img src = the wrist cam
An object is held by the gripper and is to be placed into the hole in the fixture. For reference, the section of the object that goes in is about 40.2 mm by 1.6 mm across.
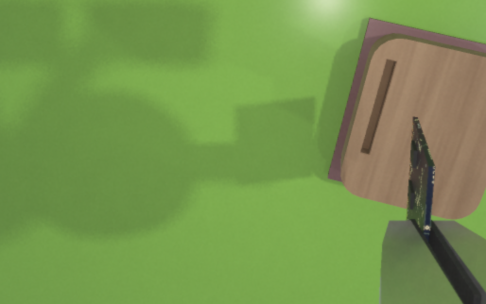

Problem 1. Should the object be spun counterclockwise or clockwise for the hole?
Clockwise

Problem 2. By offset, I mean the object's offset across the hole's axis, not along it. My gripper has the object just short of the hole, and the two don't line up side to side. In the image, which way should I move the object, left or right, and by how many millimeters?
Left, 5.5 mm

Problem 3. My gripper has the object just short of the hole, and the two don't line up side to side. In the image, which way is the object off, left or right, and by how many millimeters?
Right, 5.5 mm

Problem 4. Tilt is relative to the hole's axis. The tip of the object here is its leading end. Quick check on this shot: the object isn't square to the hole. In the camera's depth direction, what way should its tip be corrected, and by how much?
Toward the camera, 4°

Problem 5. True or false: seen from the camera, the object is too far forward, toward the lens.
False

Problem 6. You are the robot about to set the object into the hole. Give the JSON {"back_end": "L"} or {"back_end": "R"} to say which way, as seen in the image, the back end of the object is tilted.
{"back_end": "L"}
